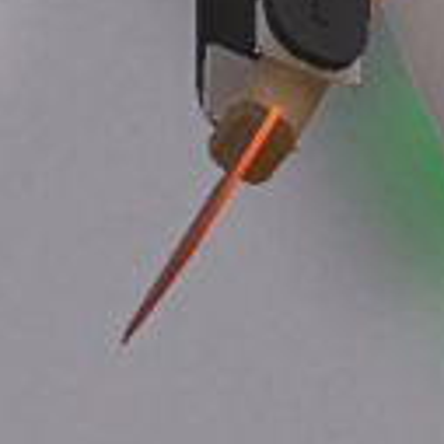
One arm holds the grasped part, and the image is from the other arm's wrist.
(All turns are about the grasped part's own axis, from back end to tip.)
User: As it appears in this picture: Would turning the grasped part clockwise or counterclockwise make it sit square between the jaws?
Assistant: Clockwise
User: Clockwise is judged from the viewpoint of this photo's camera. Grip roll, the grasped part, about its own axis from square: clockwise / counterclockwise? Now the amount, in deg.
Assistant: Counterclockwise, 4°
